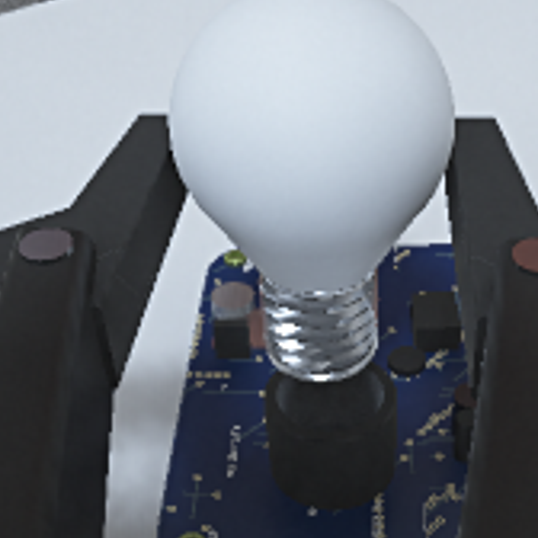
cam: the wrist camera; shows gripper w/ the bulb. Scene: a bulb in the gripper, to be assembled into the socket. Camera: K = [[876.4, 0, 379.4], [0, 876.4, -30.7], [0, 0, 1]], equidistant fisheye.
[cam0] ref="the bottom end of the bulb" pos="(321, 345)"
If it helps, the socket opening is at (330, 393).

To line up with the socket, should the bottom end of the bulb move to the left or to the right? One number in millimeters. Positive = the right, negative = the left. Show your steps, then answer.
Bottom at (321, 345), socket at (330, 393)
Gap along the axis ≈ 13.7 mm
Pushed straight in, it lands at (324, 420)
Its miss has a component of 6.6 px to the left
Scale that way ≈ 7.53 px/mm
Offset = 6.6 / 7.53 = 0.9 mm
Answer: 0.9

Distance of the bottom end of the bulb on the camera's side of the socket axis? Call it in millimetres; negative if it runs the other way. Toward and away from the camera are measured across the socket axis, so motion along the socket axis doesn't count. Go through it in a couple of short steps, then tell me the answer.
Bottom at (321, 345), socket at (330, 393)
Gap along the axis ≈ 13.7 mm
Pushed straight in, it lands at (324, 420)
Its miss has a component of 26.8 px nearer to the camera
Scale that way ≈ 5.19 px/mm
Offset = 26.8 / 5.19 = 5.2 mm
Answer: 5.2
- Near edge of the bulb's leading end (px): (322, 383)
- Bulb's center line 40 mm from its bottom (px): (309, 45)
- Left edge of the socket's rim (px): (276, 394)
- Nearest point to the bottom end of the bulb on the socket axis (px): (327, 319)
